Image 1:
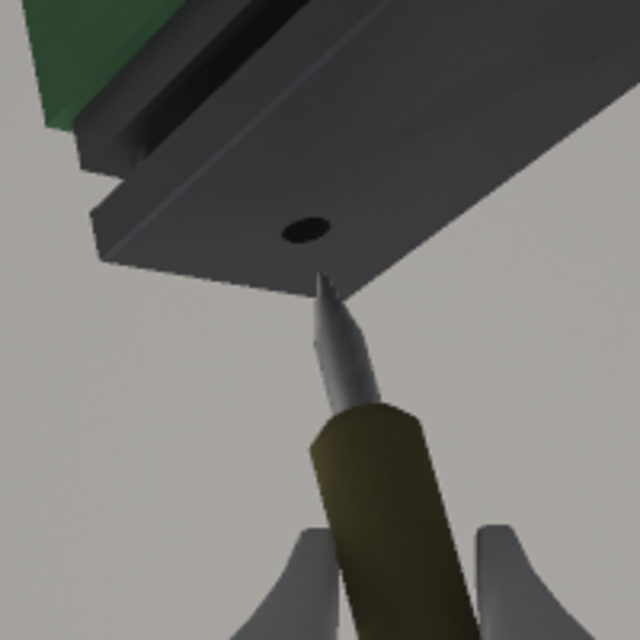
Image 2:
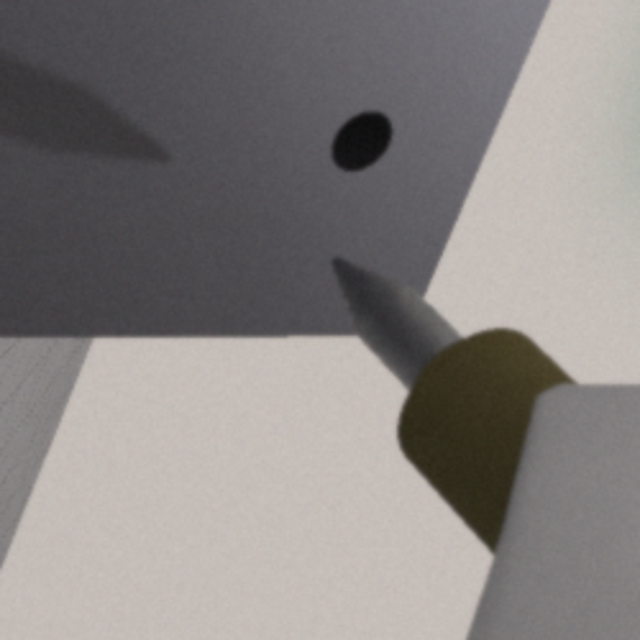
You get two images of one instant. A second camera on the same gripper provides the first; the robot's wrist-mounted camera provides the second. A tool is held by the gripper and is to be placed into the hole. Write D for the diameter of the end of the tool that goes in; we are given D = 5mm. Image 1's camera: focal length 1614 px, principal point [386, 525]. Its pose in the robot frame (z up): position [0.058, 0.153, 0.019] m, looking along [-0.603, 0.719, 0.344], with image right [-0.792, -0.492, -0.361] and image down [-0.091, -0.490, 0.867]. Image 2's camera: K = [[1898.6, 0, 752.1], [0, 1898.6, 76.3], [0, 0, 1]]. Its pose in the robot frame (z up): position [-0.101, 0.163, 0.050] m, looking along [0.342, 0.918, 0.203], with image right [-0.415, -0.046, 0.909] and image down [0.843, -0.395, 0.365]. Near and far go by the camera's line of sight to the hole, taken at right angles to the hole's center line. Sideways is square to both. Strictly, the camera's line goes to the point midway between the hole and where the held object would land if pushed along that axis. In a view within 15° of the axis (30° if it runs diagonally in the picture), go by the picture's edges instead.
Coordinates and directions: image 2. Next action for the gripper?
Move the tool 0.8 cm toward the top of the picture and 0.2 cm to the far side. Then push it straight in.
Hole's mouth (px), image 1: [306, 230]
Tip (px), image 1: [320, 273]
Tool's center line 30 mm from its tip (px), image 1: [396, 553]
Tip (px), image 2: [335, 261]
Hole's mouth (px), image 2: [362, 141]
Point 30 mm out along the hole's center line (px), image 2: [593, 359]
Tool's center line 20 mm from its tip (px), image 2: [488, 417]
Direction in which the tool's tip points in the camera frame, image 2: [-0.63, -0.44, 0.63]
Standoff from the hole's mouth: 0.9 cm
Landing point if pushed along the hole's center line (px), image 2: [274, 197]
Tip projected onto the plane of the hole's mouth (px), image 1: [301, 194]
